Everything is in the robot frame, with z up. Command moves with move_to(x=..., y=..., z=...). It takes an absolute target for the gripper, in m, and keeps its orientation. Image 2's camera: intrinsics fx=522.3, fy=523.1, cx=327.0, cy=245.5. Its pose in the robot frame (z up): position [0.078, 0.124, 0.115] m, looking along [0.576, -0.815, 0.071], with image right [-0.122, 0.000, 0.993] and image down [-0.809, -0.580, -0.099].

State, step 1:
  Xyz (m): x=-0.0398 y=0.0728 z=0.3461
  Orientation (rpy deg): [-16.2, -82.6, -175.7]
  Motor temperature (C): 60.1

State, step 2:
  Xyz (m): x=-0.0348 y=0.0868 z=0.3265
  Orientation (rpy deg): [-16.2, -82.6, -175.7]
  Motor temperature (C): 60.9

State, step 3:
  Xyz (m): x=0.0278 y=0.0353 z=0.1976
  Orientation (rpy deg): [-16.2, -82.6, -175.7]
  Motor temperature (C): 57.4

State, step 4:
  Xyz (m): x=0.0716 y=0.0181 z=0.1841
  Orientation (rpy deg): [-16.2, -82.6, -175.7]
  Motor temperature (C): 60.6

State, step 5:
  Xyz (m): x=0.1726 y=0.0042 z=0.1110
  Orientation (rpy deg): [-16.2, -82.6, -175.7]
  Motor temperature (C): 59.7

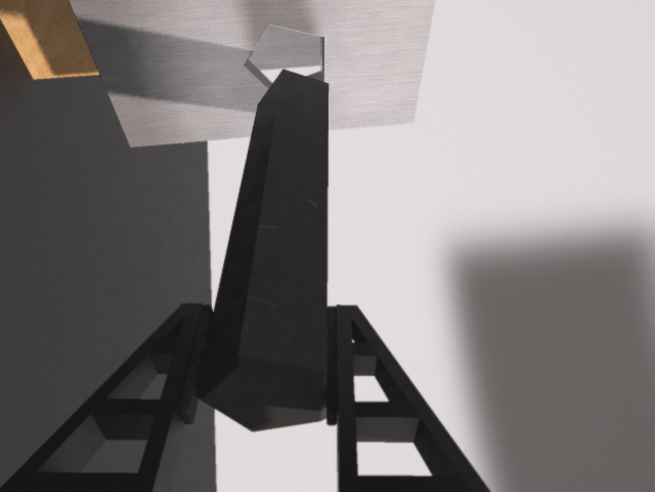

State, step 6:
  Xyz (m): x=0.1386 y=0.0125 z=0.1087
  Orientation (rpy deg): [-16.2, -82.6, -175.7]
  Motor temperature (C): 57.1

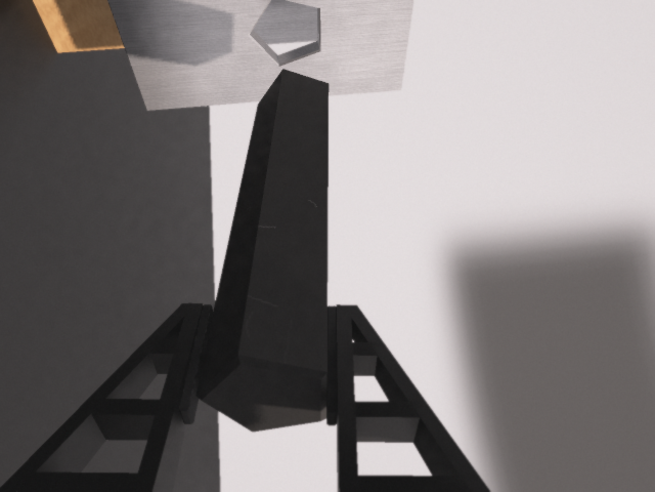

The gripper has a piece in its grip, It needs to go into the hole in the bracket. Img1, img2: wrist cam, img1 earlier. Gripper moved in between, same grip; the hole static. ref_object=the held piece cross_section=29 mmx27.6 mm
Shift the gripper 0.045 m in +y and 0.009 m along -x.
move_to(x=0.1296, y=0.0575, z=0.1087)

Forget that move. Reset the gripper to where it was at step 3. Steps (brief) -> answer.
Now at x=0.1386 y=0.0125 z=0.1087
Move by x=-0.1108 y=0.0228 z=0.0889
x: 0.1386 - 0.1108 = 0.0278
y: 0.0125 + 0.0228 = 0.0353
z: 0.1087 + 0.0889 = 0.1976
=> move_to(x=0.0278, y=0.0353, z=0.1976)

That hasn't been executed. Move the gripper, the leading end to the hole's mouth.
move_to(x=0.1853, y=0.0133, z=0.1090)
